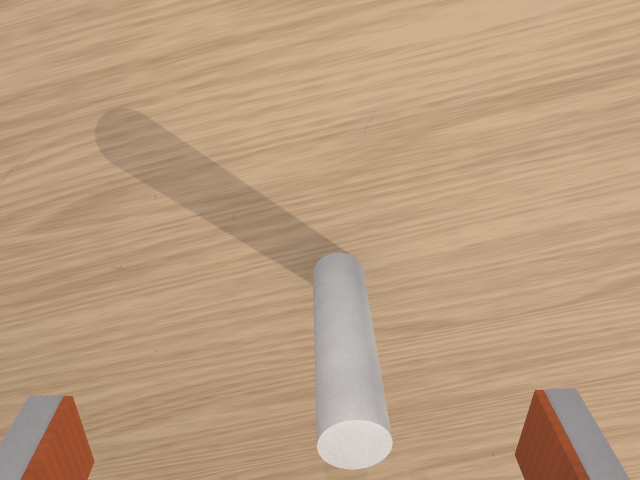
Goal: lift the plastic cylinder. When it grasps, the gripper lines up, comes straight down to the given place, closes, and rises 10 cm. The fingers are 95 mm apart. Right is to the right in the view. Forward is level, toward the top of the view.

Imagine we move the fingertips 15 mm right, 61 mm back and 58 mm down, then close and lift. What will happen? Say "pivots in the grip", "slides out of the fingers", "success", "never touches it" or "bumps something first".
success

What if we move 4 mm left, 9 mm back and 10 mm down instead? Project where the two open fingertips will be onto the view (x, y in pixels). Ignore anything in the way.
[91, 419] and [483, 413]

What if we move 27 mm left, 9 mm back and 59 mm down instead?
[73, 296] and [370, 294]

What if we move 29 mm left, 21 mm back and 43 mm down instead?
[56, 359] and [367, 355]

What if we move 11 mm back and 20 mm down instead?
[123, 392] and [486, 387]

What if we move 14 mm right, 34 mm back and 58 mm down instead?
[209, 355] and [482, 352]

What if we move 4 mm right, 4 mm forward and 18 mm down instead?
[124, 355] and [517, 351]

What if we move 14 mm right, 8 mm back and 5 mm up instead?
[151, 470] and [585, 463]
